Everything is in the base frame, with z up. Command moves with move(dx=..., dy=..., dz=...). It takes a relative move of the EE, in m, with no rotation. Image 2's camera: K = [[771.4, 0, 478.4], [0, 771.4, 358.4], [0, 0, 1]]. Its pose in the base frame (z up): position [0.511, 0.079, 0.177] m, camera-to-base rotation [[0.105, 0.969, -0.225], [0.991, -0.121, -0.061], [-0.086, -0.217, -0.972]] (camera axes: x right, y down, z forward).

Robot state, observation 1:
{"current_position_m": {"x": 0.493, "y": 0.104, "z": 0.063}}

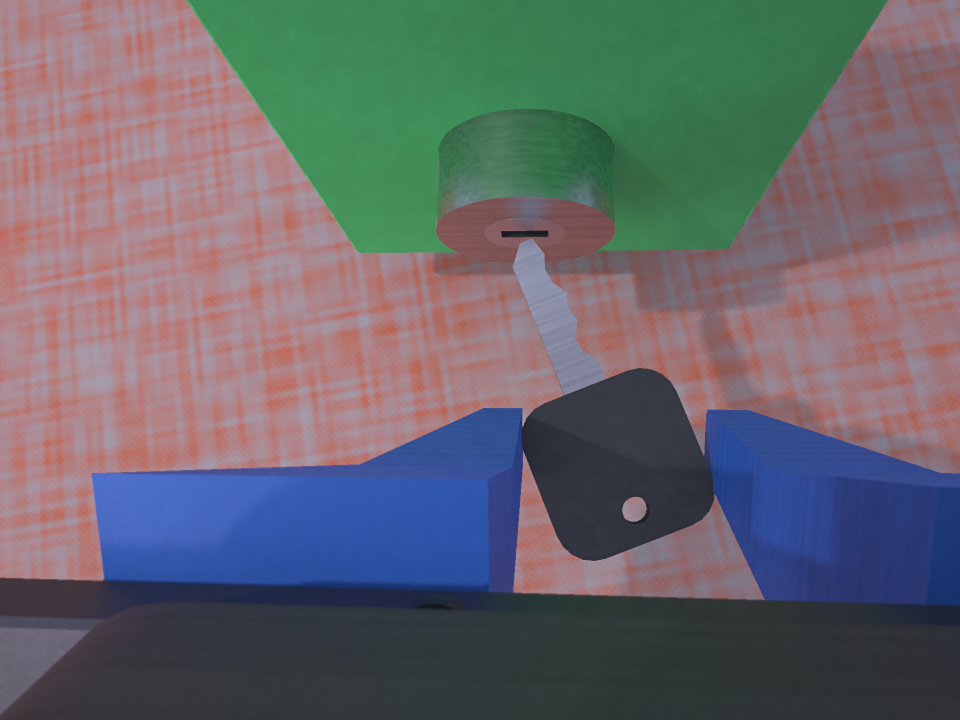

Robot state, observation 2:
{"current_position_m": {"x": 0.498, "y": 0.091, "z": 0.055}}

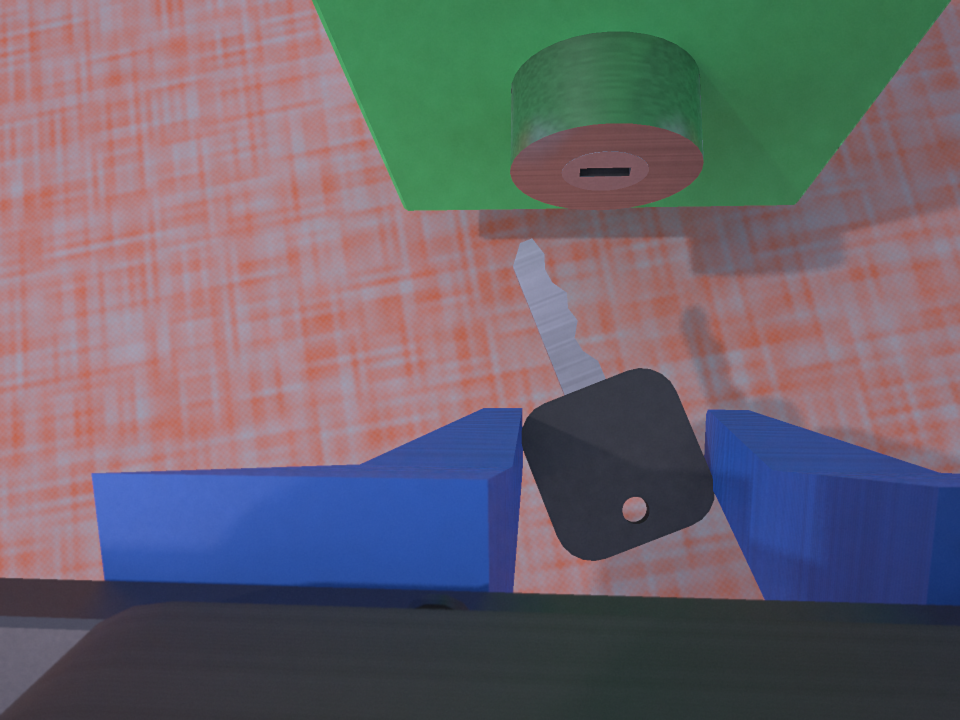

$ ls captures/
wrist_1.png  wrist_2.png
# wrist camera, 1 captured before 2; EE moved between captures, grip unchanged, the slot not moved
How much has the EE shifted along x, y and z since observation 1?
{"x": 0.005, "y": -0.013, "z": -0.008}
